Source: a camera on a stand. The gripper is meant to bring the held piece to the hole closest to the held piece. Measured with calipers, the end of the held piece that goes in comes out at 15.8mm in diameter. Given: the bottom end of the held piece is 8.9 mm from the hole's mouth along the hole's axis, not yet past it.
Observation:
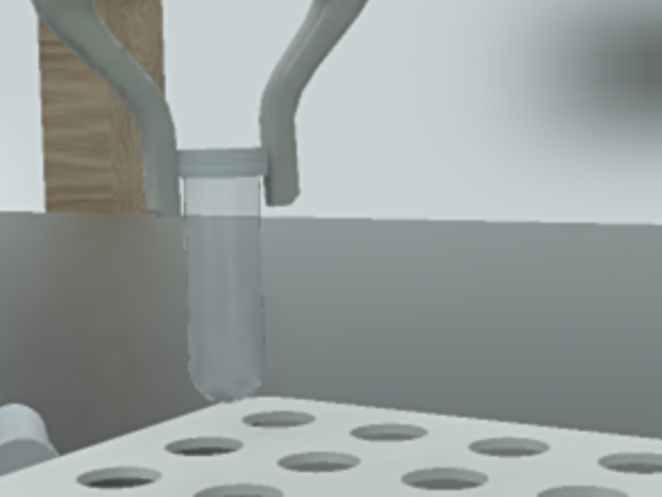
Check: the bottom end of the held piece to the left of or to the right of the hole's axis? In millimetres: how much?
5.3 mm right

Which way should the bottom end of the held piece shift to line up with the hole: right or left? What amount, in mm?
5.3 mm left

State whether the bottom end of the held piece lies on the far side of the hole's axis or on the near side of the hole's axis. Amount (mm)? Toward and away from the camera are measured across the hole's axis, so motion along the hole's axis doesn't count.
0.7 mm to the far side

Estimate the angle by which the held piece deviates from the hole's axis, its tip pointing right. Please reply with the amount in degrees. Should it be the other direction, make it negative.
0

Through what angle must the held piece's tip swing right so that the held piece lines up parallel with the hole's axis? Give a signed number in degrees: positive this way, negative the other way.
0

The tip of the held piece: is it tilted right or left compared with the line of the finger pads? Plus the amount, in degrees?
3° left

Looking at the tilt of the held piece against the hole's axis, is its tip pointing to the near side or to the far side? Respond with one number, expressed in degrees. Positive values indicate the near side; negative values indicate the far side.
2

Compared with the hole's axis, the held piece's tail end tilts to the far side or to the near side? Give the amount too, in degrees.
2° to the far side
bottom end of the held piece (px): (228, 402)
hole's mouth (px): (204, 446)
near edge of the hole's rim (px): (204, 456)
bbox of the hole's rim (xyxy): [164, 436, 244, 456]
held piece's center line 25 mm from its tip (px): (224, 282)
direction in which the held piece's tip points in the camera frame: [0.03, 1.00, 0.07]
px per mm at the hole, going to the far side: 1.1
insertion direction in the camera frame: [0.02, 0.99, 0.11]
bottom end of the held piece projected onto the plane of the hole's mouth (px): (229, 444)
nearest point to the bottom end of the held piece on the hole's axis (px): (203, 403)
